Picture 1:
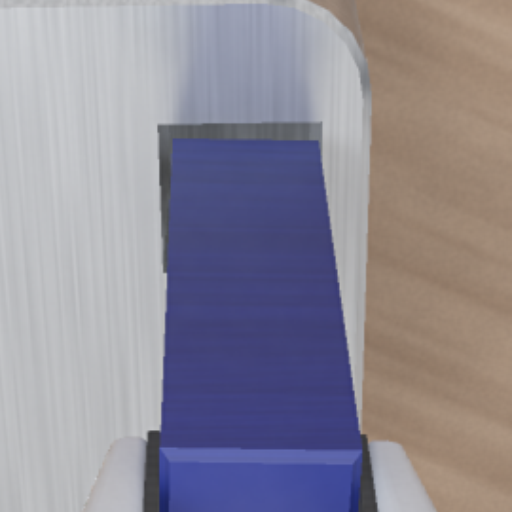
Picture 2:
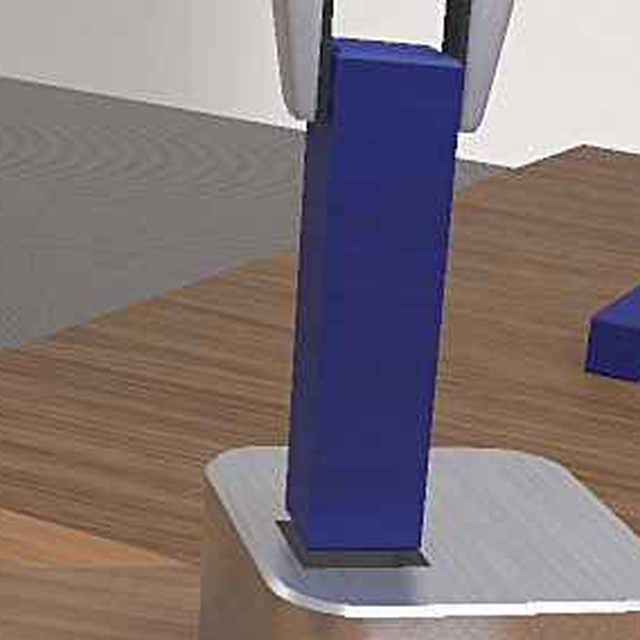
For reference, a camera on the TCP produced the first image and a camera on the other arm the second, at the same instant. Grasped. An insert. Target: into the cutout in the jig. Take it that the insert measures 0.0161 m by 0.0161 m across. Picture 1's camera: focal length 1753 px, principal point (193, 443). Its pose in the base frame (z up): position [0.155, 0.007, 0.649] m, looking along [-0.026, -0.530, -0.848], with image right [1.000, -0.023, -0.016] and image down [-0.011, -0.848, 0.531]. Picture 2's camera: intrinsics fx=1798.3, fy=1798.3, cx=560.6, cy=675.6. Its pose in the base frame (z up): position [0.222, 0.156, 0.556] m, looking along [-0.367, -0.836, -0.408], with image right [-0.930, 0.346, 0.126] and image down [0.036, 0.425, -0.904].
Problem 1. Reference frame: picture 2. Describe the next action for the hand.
Roll the insert 2° counterclockwise, as seen from its tail end. Then guide it straight in.

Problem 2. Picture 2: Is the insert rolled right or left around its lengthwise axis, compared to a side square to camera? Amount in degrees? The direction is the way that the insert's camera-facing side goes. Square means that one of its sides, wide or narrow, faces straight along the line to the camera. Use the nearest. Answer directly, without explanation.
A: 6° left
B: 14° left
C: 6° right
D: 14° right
D
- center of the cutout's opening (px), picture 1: (240, 199)
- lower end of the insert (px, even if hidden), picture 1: (243, 203)
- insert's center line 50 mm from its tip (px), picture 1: (253, 438)
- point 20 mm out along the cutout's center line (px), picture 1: (242, 278)
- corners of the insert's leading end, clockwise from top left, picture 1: (180, 142), (310, 144), (304, 262), (178, 260)
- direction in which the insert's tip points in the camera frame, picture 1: [0.01, -0.53, 0.85]
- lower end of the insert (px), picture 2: (351, 532)
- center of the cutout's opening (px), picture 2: (352, 543)
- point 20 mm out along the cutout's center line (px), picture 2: (363, 407)
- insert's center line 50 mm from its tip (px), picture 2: (377, 171)
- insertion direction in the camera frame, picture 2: [-0.13, 0.90, 0.41]
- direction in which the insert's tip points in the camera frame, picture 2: [-0.12, 0.90, 0.41]
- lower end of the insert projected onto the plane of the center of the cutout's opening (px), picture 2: (350, 544)
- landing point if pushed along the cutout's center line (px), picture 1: (243, 197)
